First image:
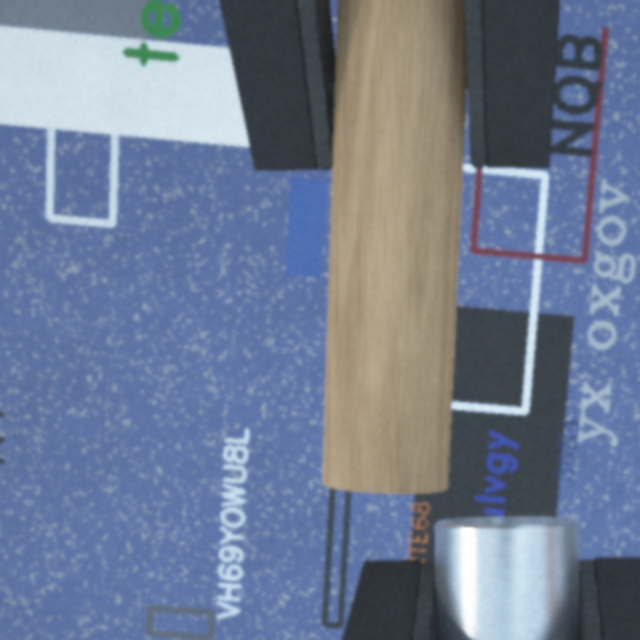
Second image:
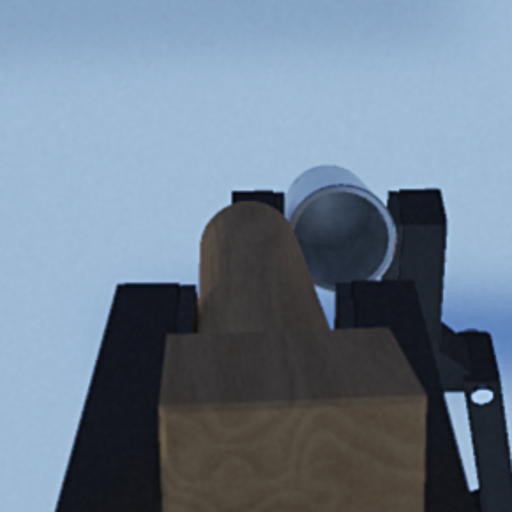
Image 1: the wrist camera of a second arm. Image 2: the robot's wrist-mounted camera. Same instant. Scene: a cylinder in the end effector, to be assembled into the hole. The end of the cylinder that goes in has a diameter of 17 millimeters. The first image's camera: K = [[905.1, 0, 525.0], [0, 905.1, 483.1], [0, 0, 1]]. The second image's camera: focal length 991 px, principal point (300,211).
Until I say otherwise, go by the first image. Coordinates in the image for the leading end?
(385,485)

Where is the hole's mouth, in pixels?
(507,520)

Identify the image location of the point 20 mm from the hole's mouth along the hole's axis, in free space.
(505,375)

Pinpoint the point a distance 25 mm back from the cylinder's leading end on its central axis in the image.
(393,299)

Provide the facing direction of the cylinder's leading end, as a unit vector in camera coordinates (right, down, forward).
[-0.06, 0.99, 0.12]

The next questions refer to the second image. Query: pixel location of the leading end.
(248,248)

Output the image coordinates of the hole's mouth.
(341,239)

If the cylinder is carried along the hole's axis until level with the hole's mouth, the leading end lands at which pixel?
(249,244)

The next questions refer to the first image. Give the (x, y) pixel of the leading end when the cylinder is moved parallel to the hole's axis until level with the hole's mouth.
(386,522)

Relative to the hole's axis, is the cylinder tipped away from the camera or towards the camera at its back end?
towards

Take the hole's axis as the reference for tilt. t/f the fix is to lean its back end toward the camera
false

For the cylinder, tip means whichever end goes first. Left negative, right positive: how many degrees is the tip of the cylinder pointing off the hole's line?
-3.5°

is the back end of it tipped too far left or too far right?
right

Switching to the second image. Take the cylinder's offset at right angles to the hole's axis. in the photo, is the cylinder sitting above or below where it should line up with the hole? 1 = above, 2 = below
2

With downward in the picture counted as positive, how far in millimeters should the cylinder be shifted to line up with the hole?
-0.9 mm
